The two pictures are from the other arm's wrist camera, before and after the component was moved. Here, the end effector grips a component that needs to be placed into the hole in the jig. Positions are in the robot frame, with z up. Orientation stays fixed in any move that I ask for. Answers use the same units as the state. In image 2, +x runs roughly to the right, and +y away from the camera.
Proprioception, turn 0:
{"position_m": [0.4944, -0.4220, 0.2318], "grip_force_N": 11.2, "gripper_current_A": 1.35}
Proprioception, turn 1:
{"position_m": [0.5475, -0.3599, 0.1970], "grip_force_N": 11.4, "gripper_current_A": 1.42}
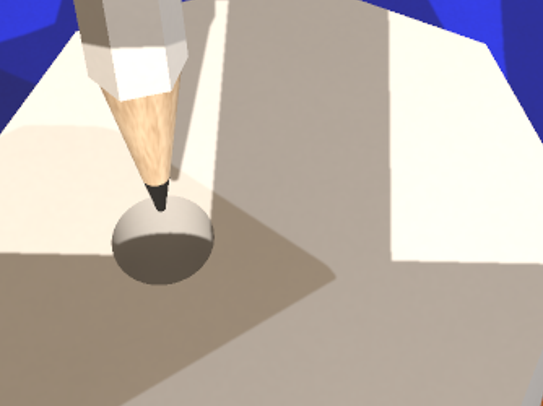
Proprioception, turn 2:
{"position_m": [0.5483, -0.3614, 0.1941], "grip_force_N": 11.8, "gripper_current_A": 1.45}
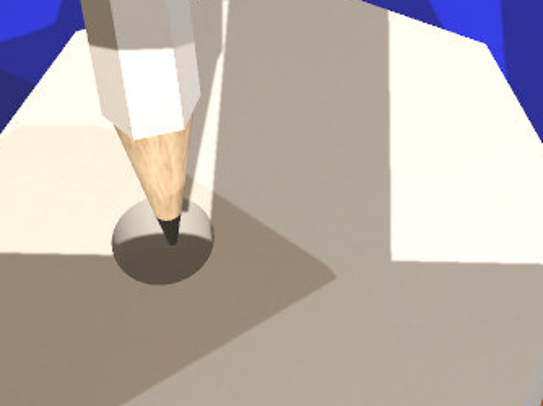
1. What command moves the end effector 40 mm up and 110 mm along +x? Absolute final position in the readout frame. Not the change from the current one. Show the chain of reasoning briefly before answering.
Now at [0.5483, -0.3614, 0.1941]
Move by [0.1100, 0.0000, 0.0400]
x: 0.5483 + 0.1100 = 0.6583
y: -0.3614 + 0.0000 = -0.3614
z: 0.1941 + 0.0400 = 0.2341
=> [0.6583, -0.3614, 0.2341]
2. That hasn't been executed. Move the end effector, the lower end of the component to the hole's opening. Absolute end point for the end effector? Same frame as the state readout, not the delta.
[0.5467, -0.3570, 0.1870]
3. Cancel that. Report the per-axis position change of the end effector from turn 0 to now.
[0.0539, 0.0606, -0.0377]
